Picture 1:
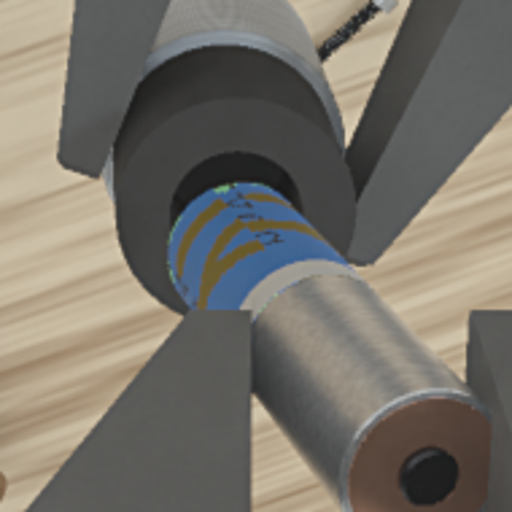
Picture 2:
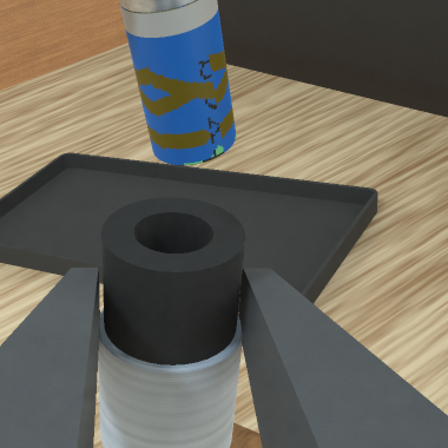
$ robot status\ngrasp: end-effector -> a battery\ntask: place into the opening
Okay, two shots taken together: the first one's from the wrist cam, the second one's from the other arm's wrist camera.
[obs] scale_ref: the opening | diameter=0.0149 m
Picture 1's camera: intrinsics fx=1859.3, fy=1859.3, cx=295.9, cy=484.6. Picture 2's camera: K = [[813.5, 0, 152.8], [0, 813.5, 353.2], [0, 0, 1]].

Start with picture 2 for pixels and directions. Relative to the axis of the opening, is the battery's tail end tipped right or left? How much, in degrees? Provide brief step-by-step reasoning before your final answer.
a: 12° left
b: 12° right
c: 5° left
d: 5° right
Tip at (194, 143)
20 mm back along its center line: (173, 28)
If it were straight, that would be at (200, 21)
The difference has a component of 27.2 px left
At about 6.55 px/mm, that's 27.2 / 6.55 = 4.2 mm
Its tail end leans asin(4.2 / 20) = 12° that way, so its tip points right
Answer: a

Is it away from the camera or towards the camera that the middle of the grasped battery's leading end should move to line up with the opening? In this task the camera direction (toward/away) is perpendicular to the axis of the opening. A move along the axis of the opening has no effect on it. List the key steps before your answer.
Picture 2: tip at (194, 143), opening at (173, 232)
Picture 1: tip at (234, 248), opening at (236, 216)
Let g be the gap along the axis, d the offset away from picture 2's camera, and s the offset to the right in picture 2
s ≈ 3.0 mm
In picture 2 it looks 14.9 mm out along the axis: 0.86 g + 0.51 d - 0.01 s = 14.9
In picture 1 it looks -0.9 mm across the axis (right is positive): -0.58 d - 0.81 s = -0.9
Solving: g = 18.9 mm, d = -2.6 mm
Answer: Away

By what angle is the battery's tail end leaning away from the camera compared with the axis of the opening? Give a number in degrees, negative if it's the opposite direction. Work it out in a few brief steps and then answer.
If it were straight, the battery would be seen about 65° from end-on
It's seen about 60° from end-on
Its tail end leans 65 - 60 = 5° towards the camera, so its tip points away from the camera
Answer: -5
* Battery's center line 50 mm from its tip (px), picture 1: (425, 473)
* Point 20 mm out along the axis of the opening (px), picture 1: (251, 285)
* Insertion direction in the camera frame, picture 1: [-0.10, -0.48, 0.87]
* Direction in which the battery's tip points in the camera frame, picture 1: [-0.33, -0.46, 0.83]
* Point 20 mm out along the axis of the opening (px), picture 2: (177, 130)
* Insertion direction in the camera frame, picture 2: [-0.02, 0.77, 0.63]
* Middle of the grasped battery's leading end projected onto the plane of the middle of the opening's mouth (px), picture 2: (189, 240)
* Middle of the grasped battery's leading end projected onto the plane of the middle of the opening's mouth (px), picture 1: (222, 185)
